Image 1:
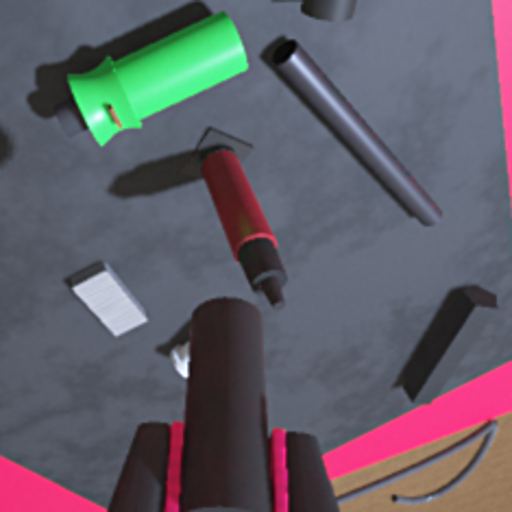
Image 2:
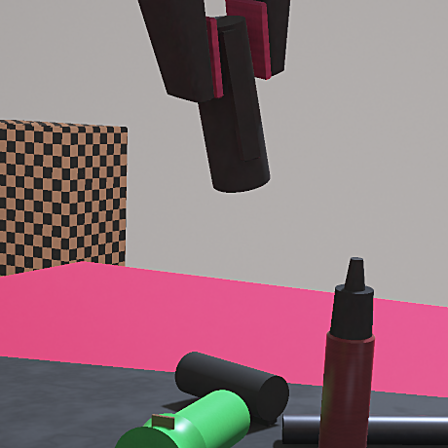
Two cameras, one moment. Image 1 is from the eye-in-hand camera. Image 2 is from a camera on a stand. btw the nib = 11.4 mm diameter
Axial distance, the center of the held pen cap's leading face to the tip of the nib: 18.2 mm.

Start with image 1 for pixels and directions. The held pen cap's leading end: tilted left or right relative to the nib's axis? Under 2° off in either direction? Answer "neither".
right
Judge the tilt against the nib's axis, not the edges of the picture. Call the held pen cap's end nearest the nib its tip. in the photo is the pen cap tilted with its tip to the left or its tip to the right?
right
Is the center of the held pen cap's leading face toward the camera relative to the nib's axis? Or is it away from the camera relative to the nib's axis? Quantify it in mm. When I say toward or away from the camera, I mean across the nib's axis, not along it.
28 mm toward
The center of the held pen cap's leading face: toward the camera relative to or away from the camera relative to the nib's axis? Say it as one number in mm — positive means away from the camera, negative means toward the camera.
-28
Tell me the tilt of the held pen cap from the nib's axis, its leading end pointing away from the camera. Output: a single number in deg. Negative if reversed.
7
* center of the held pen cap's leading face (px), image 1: x=226, y=319
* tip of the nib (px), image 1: x=279, y=306
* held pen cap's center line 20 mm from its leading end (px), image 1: x=225, y=405
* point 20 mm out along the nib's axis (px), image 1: x=306, y=370
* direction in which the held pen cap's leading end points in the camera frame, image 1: [0.06, -0.69, 0.72]
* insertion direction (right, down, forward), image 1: [-0.21, -0.70, 0.68]
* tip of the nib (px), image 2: x=356, y=258
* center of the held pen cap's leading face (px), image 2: x=241, y=182
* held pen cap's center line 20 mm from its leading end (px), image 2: x=229, y=107
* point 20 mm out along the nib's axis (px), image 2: x=362, y=183
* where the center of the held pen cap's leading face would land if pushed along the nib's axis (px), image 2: x=238, y=252
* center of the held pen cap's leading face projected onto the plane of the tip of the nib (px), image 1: x=205, y=257
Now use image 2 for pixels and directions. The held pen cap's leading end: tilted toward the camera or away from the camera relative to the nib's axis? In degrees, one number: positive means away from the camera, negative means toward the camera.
11
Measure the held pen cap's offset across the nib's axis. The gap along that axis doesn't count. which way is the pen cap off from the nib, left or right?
left
